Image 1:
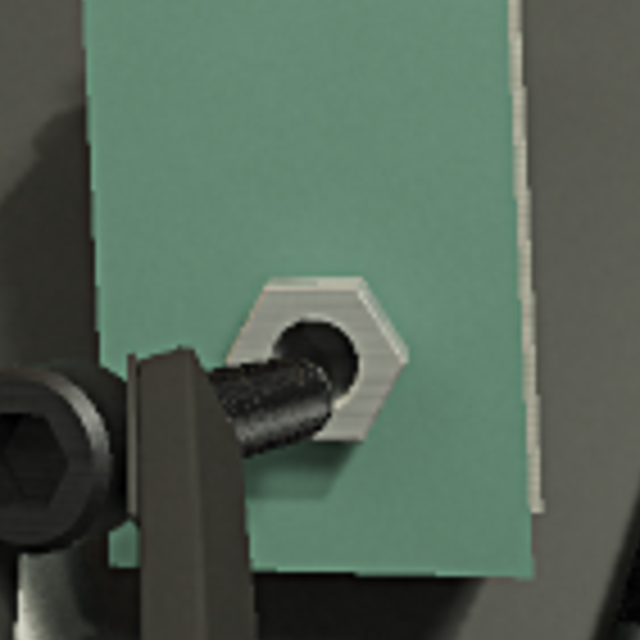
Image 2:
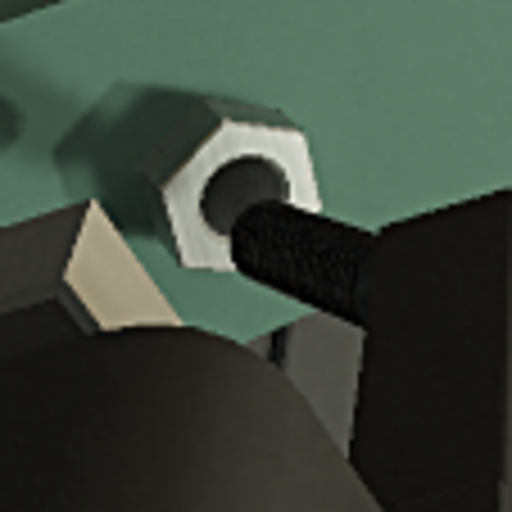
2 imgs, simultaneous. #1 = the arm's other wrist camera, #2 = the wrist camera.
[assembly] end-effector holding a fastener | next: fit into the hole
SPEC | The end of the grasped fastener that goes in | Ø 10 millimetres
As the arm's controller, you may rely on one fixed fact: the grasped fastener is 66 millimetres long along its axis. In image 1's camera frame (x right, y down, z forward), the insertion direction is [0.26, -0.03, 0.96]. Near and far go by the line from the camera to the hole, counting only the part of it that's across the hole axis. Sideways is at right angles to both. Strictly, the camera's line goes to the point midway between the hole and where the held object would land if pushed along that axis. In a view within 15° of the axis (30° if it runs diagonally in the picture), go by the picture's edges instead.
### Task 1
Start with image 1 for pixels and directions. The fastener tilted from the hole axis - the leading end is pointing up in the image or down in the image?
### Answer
Down
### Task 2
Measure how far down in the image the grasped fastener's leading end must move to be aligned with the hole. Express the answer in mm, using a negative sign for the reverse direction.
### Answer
-2.1
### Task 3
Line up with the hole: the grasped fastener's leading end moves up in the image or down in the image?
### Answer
Up
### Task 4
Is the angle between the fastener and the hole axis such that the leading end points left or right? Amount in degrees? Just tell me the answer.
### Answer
Right, 14°
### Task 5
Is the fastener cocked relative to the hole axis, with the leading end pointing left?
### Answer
No
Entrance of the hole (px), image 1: (313, 363)
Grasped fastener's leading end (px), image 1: (295, 398)
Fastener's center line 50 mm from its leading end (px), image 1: (105, 442)
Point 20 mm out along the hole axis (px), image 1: (295, 392)
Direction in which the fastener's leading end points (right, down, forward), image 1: [0.48, 0.06, 0.88]
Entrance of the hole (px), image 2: (243, 200)
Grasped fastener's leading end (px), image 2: (265, 240)
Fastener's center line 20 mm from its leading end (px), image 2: (340, 269)
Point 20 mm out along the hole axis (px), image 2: (307, 266)
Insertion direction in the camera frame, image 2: [-0.48, -0.29, 0.83]
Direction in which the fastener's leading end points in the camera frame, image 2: [-0.52, -0.04, 0.85]
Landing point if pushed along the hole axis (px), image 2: (227, 199)
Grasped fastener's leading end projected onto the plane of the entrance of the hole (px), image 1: (306, 379)
